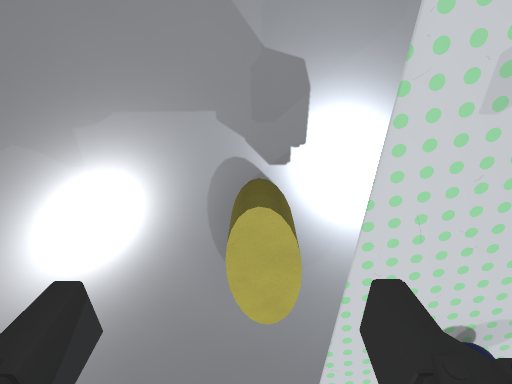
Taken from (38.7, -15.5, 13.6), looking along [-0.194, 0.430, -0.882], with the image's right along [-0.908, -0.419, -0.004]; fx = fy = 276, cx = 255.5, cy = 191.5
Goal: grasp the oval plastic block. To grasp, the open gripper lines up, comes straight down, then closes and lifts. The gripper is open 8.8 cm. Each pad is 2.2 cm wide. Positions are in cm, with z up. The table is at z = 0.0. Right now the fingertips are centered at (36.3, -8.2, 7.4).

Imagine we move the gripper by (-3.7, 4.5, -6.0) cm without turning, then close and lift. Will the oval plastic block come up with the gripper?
Yes.

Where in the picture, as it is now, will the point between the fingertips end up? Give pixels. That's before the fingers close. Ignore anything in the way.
(265, 287)
